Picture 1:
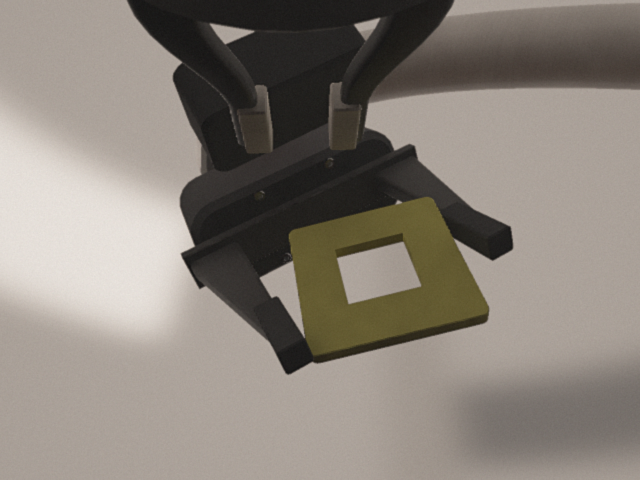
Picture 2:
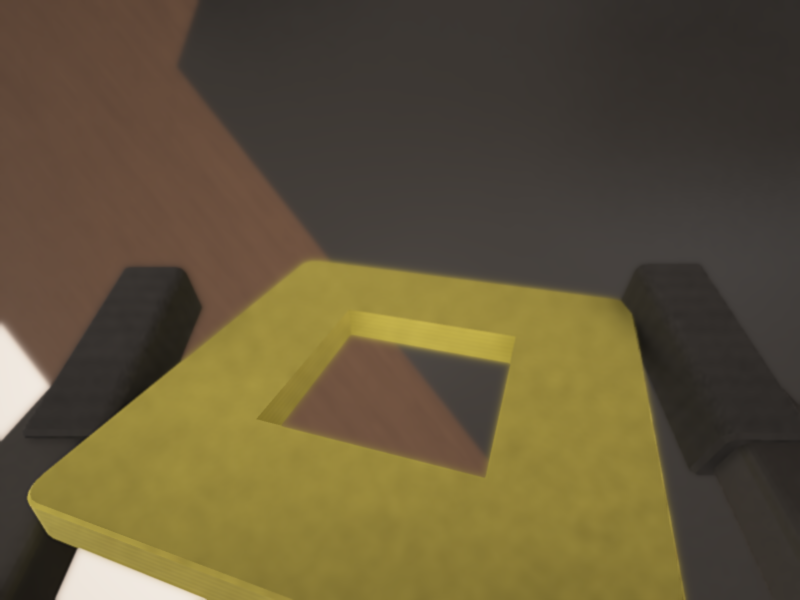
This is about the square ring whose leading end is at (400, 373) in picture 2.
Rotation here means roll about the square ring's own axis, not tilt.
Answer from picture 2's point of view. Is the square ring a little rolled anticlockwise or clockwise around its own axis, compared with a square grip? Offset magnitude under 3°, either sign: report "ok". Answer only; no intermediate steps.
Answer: Clockwise
